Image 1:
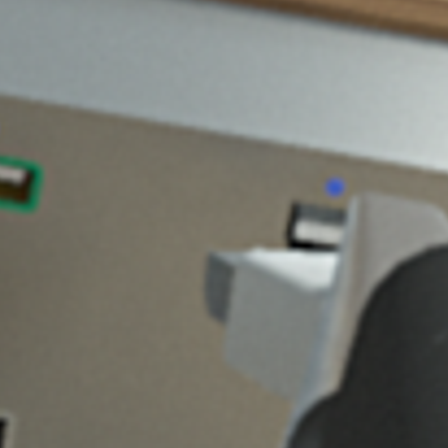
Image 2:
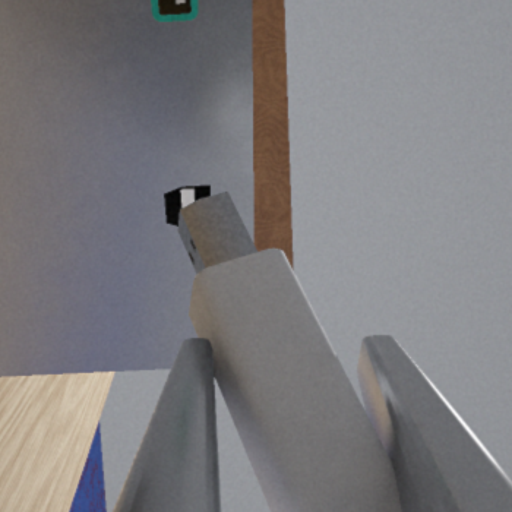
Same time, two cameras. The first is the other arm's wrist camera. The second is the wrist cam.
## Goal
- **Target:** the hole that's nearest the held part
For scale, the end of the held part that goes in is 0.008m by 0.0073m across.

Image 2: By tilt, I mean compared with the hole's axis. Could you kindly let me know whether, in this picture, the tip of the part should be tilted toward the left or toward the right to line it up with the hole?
The tip should be tilted toward the right.
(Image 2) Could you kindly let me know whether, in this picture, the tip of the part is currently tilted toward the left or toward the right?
The tip is tilted toward the left.
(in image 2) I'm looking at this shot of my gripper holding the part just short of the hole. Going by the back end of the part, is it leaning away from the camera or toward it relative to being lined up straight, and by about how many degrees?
Away from the camera, 25°
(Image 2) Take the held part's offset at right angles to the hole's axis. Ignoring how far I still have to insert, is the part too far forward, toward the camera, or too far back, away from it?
It's too far forward.
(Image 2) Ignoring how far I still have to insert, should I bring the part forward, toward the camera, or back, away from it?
I should bring it back.
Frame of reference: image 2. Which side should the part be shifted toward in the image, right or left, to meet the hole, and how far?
Left, 2.1 mm
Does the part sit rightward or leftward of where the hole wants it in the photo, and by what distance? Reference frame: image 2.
Rightward, 2.1 mm
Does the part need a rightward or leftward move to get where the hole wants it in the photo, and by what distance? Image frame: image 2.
Leftward, 2.1 mm
